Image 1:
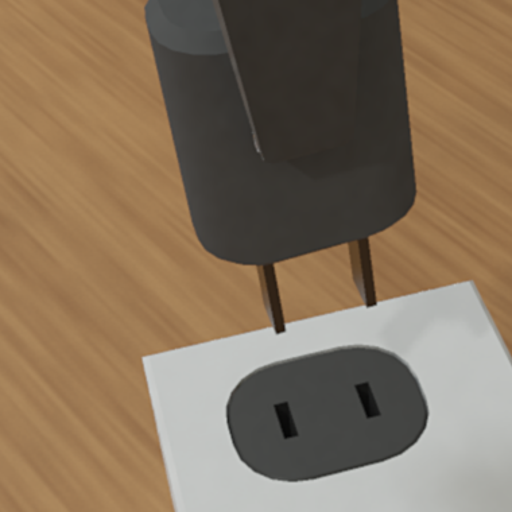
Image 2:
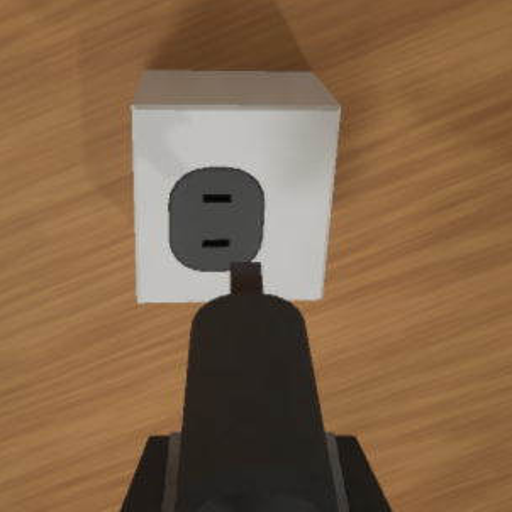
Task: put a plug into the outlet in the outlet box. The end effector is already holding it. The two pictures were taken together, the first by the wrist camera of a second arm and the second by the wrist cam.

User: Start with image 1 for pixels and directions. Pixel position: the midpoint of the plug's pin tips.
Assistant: [320, 307]

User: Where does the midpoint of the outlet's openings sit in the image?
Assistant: [326, 410]

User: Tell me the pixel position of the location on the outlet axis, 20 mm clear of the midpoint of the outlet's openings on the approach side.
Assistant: [319, 316]

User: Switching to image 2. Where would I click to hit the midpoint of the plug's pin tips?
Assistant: [245, 289]

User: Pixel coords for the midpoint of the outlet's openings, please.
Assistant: [216, 221]

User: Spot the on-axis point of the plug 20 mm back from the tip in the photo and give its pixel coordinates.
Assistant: [248, 366]

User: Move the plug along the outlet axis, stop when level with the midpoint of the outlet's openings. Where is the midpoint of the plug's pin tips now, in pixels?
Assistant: [234, 223]

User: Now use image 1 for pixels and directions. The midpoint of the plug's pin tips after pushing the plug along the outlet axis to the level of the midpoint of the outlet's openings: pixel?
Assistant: [331, 433]

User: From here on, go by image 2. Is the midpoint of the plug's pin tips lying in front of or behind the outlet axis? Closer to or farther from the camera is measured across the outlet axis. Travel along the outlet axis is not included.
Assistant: Behind

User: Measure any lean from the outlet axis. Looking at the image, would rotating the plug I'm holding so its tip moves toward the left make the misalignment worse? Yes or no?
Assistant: No

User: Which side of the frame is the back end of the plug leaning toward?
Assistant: Left

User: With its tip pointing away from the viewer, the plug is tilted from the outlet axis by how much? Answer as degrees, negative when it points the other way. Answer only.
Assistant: -2
